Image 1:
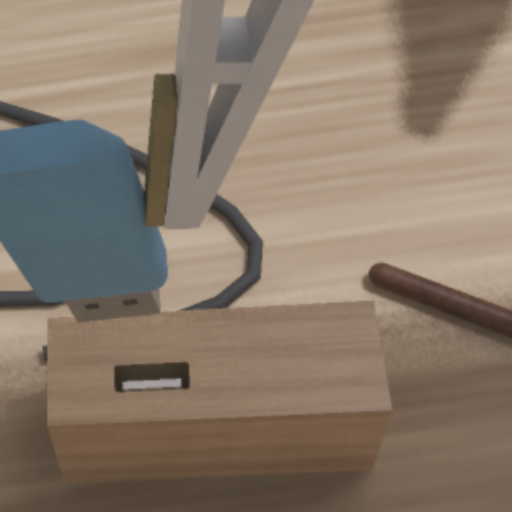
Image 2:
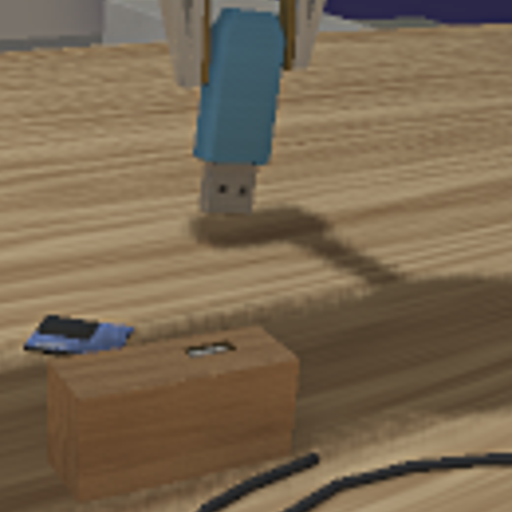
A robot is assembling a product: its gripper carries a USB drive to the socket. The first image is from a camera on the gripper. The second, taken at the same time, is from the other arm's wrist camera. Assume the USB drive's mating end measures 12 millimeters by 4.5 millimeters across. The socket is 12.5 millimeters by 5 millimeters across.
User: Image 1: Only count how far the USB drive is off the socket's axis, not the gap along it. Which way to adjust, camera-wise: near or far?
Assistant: Far.

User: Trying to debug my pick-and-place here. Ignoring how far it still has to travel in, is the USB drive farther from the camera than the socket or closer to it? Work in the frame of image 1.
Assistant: Closer

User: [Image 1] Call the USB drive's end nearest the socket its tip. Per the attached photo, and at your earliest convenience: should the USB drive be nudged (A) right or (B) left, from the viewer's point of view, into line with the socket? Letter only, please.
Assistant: A

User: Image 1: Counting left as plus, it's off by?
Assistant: 3.8 mm

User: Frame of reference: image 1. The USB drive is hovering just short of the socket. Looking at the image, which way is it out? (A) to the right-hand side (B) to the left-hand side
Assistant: B

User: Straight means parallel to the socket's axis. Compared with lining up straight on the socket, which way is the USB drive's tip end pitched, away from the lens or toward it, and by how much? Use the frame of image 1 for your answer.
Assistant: Away from the lens, 6°

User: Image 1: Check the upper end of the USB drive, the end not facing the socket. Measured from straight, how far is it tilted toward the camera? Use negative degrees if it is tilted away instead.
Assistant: 6°

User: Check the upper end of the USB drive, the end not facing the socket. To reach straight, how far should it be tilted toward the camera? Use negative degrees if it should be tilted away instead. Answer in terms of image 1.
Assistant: -6°

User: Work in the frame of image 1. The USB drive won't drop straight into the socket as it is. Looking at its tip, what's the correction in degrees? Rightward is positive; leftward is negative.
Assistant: -8°
